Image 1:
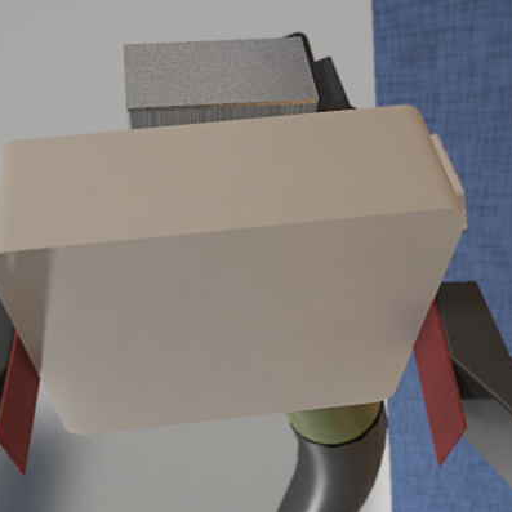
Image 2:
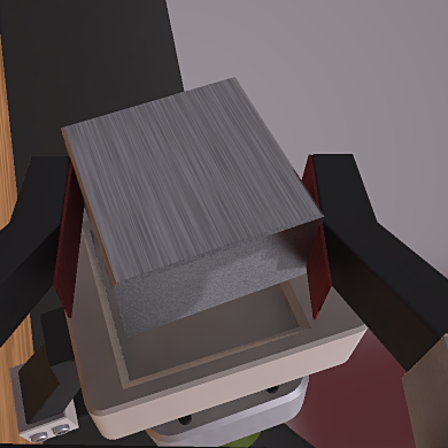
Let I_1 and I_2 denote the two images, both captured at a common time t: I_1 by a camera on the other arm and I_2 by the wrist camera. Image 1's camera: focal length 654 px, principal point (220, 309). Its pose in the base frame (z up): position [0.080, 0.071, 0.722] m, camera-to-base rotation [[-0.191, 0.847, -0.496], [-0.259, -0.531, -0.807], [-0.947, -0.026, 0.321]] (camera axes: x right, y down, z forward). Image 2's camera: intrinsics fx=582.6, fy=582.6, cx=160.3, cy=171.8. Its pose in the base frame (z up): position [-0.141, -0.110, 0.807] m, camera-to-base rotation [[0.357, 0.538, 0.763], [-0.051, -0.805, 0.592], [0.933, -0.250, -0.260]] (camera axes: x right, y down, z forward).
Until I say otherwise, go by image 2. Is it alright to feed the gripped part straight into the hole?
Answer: No. Roll the gripped part 3° clockwise, as seen from its back end. Then guide it straight in.

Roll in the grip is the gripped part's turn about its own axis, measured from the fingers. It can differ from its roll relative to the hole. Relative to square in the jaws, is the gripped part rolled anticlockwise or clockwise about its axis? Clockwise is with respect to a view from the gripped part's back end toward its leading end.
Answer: anticlockwise
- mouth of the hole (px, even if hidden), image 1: (231, 251)
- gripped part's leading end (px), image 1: (221, 175)
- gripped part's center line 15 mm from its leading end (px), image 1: (214, 132)
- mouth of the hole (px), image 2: (187, 272)
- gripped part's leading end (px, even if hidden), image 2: (185, 228)
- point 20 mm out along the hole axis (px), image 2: (186, 235)
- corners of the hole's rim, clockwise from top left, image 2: (88, 226), (236, 185), (301, 323), (128, 378)
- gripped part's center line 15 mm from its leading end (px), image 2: (183, 191)
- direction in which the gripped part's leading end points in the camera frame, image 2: [0.06, 0.61, 0.79]
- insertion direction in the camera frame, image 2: [0.05, 0.59, 0.81]
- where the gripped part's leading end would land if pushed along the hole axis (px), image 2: (187, 275)
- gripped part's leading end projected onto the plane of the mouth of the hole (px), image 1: (233, 253)
